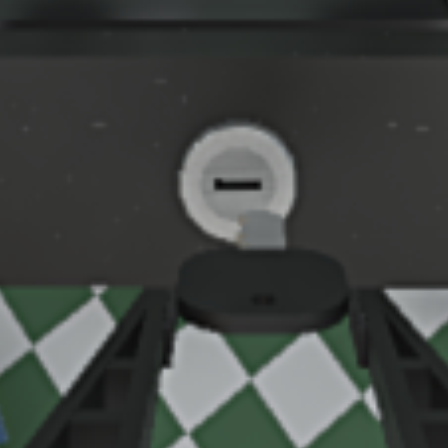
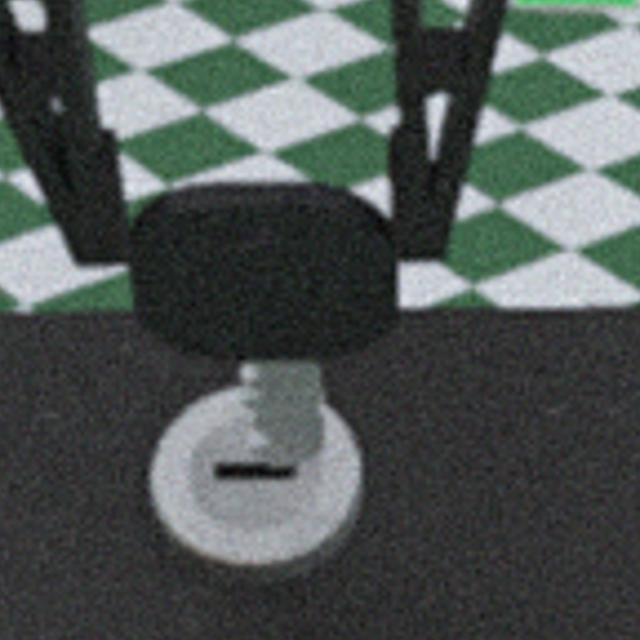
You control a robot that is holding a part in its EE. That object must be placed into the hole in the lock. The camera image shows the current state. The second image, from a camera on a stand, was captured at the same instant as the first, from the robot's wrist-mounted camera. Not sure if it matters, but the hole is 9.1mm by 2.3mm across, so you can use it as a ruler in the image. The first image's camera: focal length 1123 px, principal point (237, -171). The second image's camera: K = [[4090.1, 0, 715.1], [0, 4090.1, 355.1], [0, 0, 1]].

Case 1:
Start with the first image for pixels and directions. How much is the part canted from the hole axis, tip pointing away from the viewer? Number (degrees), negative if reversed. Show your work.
If it were straight, the part would be seen about 22° from end-on
It's seen about 19° from end-on
Its tail end leans 22 - 19 = 3° toward the viewer, so its tip points away from the viewer
=> 3
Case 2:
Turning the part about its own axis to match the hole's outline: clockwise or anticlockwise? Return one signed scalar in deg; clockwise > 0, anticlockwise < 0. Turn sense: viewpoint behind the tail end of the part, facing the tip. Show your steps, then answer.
Across its tip, its midline runs from (251, 214) to (265, 215)
Matched to the hole, that would run from (251, 214) to (265, 215)
So it's rolled about 0°
=> 0
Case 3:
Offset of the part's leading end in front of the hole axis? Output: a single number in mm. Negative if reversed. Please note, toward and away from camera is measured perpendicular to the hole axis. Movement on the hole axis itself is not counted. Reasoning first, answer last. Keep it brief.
The first image: tip at (258, 214), hole at (238, 185)
The second image: tip at (285, 458), hole at (255, 471)
Let g be the gap along the axis, d the offset away from the first image's camera, and s the offset to the right in the first image
s ≈ 3.8 mm
In the first image it looks 5.4 mm out along the axis: 0.35 g + 0.94 d - 0.02 s = 5.4
In the second image it looks 0.9 mm out along the axis: 0.51 g - 0.85 d - 0.11 s = 0.9
Solving: g = 7.6 mm, d = 3.0 mm
=> -3.0
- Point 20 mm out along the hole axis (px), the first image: (237, 225)
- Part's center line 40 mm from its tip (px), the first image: (263, 303)
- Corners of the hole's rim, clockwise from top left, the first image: (214, 179), (261, 179), (261, 190), (214, 190)
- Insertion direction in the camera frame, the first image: [0.00, -0.05, 1.00]
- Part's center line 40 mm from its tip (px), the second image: (261, 237)
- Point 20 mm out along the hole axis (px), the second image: (241, 375)
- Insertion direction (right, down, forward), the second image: [-0.02, 0.53, 0.85]
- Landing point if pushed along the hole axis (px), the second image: (289, 494)
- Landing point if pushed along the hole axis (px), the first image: (257, 199)
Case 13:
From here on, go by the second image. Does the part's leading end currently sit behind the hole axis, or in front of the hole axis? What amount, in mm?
In front, 3.5 mm
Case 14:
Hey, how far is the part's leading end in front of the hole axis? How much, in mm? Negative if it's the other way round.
3.5
